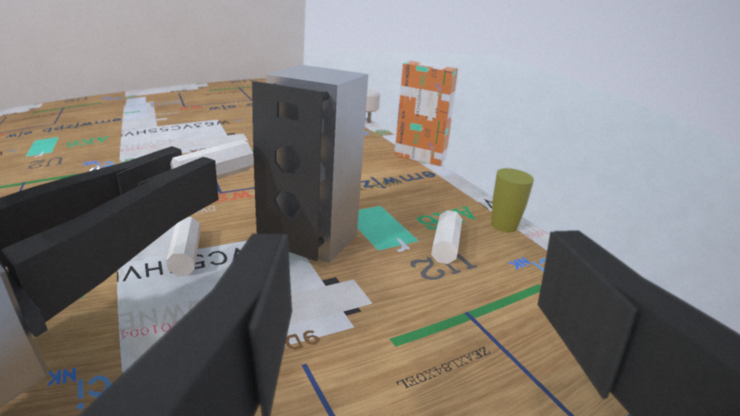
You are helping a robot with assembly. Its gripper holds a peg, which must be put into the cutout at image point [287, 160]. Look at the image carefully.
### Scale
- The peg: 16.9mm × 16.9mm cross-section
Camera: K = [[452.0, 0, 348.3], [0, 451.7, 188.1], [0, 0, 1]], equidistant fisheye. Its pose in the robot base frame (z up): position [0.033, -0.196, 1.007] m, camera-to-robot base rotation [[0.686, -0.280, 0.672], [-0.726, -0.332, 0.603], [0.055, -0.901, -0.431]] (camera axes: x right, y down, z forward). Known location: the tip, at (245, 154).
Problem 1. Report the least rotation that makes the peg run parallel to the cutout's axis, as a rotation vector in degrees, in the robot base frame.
[0, 0, 17]
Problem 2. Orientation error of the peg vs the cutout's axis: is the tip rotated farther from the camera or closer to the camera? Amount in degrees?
closer, 14 degrees
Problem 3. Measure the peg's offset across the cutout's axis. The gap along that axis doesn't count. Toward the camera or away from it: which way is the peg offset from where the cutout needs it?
Away
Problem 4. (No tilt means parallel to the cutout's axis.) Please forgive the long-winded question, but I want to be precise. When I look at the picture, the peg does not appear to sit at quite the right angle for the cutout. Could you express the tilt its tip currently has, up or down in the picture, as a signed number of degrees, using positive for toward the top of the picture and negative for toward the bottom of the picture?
-10°
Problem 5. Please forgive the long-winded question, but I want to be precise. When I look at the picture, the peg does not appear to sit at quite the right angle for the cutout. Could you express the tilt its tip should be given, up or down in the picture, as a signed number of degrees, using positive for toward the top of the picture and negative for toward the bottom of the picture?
+10°
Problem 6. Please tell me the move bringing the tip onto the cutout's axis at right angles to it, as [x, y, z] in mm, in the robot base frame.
[7.4, -24.7, 0.5]
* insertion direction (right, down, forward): [0.45, -0.36, 0.82]
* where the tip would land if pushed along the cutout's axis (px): (251, 151)
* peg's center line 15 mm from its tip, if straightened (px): (228, 163)
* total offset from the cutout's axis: 25.8 mm
